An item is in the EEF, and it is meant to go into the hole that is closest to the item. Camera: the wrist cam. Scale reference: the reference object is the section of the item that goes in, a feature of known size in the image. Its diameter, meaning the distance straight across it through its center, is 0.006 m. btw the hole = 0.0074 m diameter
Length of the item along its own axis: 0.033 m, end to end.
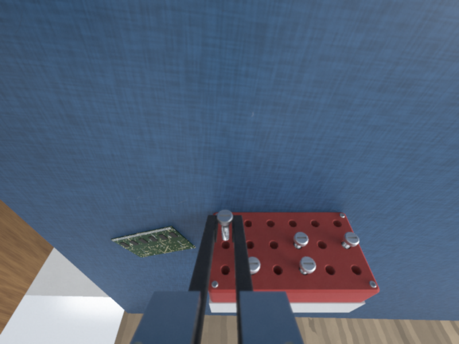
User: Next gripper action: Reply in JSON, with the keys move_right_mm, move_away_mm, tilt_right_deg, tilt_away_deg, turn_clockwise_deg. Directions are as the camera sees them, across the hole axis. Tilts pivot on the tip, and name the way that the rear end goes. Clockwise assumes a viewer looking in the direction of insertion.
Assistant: {"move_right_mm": -0.1, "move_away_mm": 0.3, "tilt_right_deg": 0, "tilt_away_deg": 0, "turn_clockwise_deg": 0}
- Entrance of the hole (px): (225, 244)
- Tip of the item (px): (225, 237)
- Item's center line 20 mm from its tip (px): (225, 225)
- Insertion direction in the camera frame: [0.00, 0.70, 0.71]
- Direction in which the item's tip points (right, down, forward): [0.00, 0.70, 0.71]
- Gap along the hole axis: 14.0 mm
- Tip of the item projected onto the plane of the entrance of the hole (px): (225, 244)
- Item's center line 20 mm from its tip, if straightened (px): (225, 225)
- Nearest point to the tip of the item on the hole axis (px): (225, 237)
